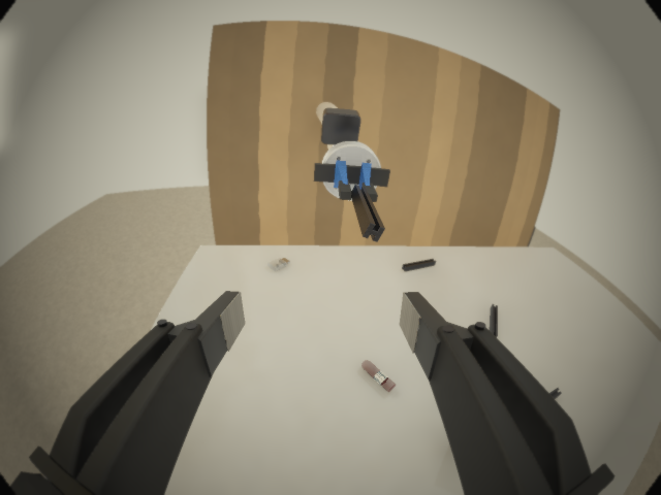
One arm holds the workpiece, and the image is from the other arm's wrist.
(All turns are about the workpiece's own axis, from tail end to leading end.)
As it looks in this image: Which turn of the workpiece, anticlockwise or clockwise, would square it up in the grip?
anticlockwise
